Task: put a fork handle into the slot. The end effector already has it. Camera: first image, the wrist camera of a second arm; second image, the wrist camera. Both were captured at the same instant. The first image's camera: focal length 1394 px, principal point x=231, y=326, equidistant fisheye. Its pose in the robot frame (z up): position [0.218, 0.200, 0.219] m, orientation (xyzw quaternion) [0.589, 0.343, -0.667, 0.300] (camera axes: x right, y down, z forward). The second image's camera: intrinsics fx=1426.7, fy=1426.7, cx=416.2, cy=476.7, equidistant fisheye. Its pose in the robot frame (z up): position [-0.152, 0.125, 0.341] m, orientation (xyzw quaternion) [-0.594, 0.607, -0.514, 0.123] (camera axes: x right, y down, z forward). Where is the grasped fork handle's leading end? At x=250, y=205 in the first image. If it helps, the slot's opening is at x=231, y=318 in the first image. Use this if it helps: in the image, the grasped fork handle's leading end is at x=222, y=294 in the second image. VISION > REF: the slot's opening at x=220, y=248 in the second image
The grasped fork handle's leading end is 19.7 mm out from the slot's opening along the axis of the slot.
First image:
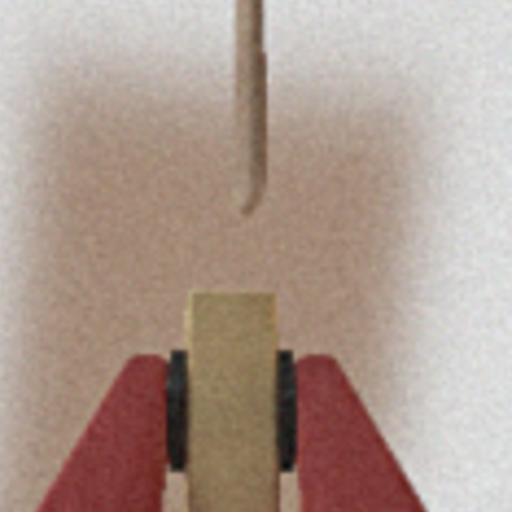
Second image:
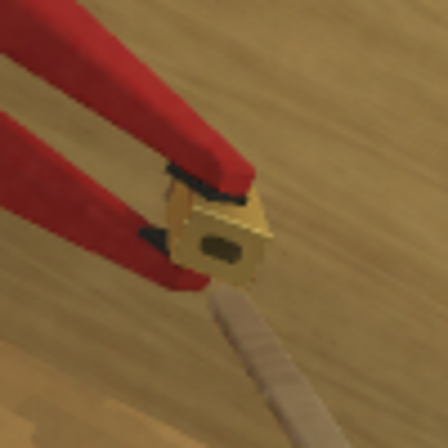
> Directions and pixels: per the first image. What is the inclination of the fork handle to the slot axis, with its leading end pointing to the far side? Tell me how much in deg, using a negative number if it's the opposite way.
-13
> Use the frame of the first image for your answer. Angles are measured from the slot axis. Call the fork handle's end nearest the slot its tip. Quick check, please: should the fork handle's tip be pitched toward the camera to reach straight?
No
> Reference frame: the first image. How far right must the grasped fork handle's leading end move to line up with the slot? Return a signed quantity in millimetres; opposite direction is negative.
-2.8
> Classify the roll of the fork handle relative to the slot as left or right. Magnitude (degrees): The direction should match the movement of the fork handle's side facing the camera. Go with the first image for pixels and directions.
right, 25°
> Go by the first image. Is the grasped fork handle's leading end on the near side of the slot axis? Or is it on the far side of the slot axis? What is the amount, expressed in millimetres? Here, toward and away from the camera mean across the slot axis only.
far side, 0.2 mm
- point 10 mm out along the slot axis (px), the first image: x=231, y=259
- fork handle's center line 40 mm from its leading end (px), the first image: x=249, y=44
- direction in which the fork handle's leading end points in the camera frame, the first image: [-0.01, 0.76, -0.65]
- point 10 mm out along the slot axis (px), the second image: x=224, y=264
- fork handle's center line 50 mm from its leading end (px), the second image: x=307, y=424
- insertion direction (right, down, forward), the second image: [-0.19, -0.45, 0.87]
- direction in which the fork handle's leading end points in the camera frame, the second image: [-0.38, -0.52, 0.77]
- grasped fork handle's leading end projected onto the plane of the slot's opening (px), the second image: x=216, y=261
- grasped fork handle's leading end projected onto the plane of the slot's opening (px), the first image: x=251, y=319
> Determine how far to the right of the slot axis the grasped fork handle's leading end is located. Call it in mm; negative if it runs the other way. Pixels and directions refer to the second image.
-1.4
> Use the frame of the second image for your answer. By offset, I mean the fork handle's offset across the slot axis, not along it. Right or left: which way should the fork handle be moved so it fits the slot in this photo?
right
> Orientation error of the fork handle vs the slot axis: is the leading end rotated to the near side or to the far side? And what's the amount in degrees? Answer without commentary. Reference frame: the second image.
near side, 8°
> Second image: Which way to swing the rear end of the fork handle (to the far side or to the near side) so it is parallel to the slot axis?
near side
